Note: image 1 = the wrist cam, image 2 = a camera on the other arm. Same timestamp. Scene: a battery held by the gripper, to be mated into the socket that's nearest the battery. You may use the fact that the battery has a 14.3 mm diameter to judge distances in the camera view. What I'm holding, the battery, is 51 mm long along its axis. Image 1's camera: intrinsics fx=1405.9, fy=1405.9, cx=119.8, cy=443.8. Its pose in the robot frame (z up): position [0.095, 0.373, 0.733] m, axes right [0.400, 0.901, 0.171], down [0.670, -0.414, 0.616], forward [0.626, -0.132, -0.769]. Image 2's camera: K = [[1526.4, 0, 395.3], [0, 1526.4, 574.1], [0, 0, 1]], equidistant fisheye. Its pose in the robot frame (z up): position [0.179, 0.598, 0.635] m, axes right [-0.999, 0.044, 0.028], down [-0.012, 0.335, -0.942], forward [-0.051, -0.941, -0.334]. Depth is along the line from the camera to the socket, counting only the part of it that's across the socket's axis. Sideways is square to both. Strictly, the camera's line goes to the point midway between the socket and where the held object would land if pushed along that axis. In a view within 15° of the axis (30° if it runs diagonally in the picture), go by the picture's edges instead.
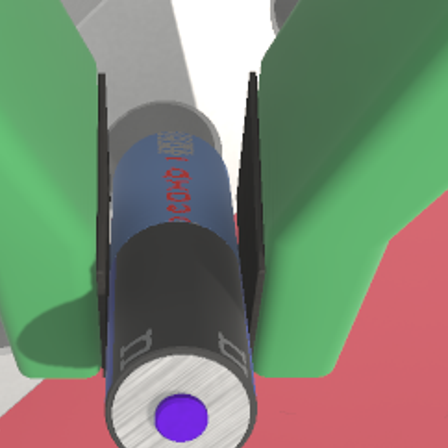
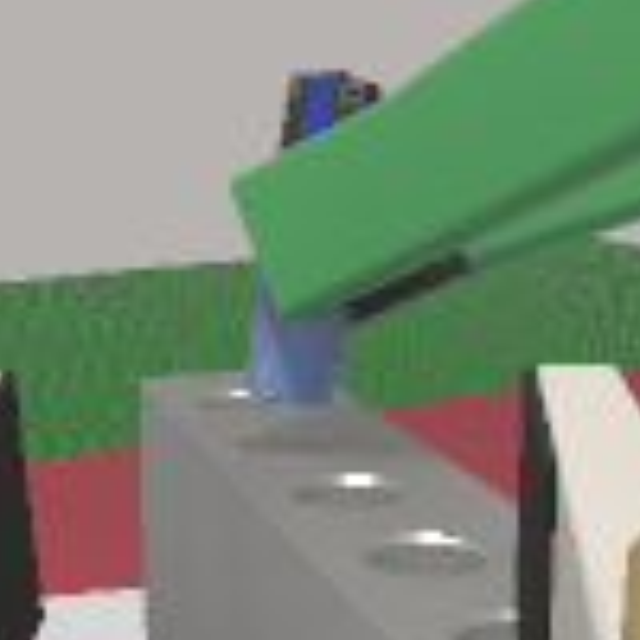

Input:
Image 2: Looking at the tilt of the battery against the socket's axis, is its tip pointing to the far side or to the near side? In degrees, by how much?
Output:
8° to the near side
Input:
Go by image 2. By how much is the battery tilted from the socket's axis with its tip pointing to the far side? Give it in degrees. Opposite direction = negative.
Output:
-8
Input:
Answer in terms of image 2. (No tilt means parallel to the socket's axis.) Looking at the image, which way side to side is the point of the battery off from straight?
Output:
Left
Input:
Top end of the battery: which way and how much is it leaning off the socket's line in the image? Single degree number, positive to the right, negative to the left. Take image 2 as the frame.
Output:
8°
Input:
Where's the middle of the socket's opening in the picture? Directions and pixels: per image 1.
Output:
[159, 160]
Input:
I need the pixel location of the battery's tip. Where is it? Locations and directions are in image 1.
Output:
[171, 185]
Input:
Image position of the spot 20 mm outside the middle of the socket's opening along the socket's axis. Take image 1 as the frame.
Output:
[192, 241]
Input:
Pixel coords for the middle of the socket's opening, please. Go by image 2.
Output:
[289, 441]
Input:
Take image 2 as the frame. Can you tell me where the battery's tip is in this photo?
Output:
[288, 400]
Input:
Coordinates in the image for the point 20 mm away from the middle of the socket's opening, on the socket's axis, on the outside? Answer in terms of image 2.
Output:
[290, 314]
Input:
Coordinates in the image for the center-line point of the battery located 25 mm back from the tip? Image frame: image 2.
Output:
[312, 240]
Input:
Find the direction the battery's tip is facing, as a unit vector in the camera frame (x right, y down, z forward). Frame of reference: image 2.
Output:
[-0.15, 0.97, 0.19]
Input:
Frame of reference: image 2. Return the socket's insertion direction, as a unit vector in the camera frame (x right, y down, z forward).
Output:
[-0.03, 0.94, 0.33]
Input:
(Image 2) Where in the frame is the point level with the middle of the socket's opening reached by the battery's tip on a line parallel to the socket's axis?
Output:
[288, 441]
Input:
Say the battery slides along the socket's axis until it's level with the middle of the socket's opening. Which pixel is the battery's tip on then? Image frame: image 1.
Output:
[160, 160]
